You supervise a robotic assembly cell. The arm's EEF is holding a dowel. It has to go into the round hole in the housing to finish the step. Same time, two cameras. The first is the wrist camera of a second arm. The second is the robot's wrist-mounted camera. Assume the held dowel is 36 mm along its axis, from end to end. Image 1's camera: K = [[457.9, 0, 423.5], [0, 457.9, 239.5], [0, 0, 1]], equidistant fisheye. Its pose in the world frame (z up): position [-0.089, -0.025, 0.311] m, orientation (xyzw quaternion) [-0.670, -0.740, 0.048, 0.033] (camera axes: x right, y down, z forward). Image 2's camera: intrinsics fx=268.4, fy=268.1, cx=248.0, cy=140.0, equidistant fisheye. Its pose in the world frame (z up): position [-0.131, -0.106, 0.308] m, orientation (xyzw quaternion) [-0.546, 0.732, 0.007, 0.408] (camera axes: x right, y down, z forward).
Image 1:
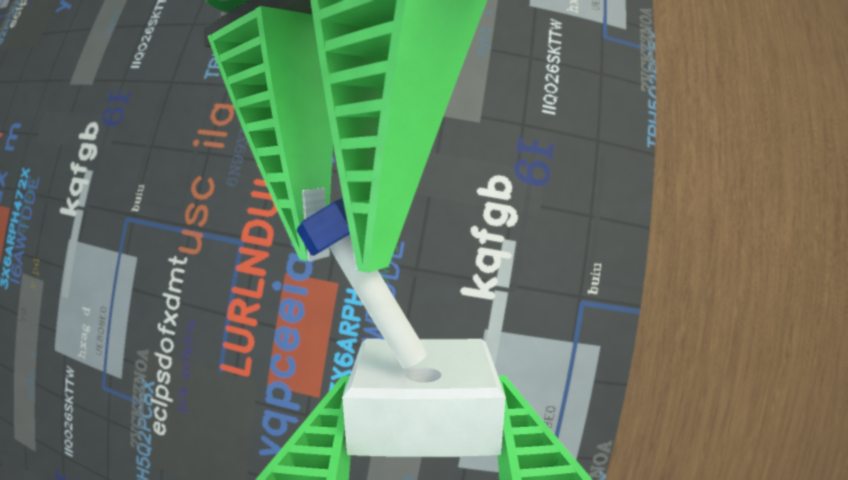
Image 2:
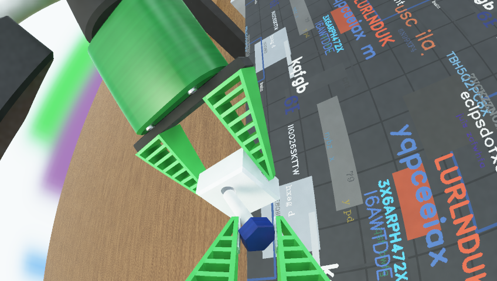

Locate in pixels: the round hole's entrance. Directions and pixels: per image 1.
(423, 374)
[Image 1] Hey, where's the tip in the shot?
(414, 360)
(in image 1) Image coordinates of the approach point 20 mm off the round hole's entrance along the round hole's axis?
(423, 285)
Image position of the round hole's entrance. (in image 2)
(228, 191)
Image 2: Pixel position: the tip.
(229, 194)
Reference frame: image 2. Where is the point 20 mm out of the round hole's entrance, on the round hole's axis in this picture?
(225, 223)
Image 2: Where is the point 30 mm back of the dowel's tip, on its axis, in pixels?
(254, 230)
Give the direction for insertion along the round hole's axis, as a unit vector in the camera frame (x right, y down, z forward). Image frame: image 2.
[0.01, -0.62, 0.78]
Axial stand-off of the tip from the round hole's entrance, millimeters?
4.1 mm
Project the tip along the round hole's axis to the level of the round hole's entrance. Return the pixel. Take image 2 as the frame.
(229, 188)
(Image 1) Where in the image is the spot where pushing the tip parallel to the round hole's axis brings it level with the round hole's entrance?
(414, 377)
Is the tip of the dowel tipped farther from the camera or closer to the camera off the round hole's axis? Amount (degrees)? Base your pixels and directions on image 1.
closer, 4 degrees
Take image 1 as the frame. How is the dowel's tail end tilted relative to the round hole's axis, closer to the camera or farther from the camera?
farther
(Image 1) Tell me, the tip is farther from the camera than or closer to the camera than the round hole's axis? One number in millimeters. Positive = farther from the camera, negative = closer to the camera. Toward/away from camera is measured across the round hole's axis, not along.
-1.2
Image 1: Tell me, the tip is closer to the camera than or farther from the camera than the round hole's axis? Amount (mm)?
closer, 1.2 mm
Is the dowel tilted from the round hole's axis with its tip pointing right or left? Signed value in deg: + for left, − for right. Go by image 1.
-30
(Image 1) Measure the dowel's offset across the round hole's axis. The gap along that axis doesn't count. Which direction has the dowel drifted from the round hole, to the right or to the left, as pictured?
It has drifted to the left.
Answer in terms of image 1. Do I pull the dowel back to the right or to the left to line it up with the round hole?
right
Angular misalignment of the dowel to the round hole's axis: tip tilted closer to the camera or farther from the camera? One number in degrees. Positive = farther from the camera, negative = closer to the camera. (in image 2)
+20
